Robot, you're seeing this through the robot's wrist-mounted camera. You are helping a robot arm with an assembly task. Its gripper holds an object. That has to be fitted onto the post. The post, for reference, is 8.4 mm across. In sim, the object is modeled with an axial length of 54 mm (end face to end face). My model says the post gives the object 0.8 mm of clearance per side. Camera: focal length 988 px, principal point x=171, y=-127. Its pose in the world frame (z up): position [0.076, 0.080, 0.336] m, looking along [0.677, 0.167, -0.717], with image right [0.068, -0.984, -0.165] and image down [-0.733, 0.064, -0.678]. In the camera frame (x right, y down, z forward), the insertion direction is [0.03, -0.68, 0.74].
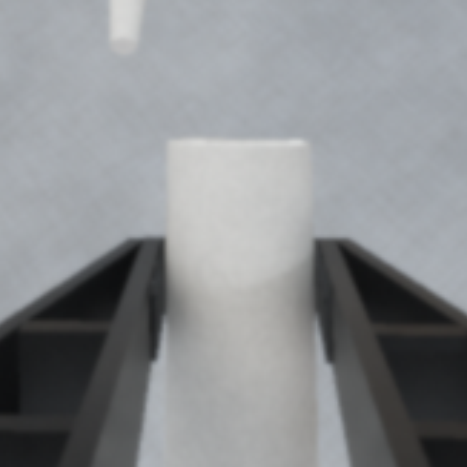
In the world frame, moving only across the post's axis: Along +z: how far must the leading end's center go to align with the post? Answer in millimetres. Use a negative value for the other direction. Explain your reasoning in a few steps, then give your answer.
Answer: Move right ≈ -11.0 mm, along [0.03, -0.98, -0.17]
Move farther from the camera ≈ -7.7 mm, along [-0.08, 0.17, -0.98]
z: -11.0 × -0.17 + -7.7 × -0.98 = 9.4 mm
Answer: +9.4
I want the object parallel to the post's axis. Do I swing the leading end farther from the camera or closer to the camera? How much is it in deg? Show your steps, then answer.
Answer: If it were straight, the object would be seen about 58° from end-on
It's seen about 91° from end-on
Its tail end leans 91 - 58 = 33° farther from the camera, so its leading end points closer to the camera
Answer: farther, 33°
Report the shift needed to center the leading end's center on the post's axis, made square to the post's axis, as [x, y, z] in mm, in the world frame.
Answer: [0.3, 9.5, 9.5]
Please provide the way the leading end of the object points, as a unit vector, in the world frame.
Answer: [0.88, -0.03, 0.48]
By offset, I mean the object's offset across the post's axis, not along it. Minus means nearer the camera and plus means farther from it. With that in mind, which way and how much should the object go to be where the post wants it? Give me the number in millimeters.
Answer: -7.7 mm
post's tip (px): x=123, y=46
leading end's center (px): x=238, y=140
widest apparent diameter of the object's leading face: 143 px
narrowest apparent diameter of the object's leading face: 2 px
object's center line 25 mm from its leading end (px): x=241, y=435
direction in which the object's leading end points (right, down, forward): [0.01, -0.97, 0.25]
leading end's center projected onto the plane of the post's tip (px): x=238, y=98
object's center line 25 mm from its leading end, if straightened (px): x=244, y=430
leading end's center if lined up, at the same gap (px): x=119, y=88
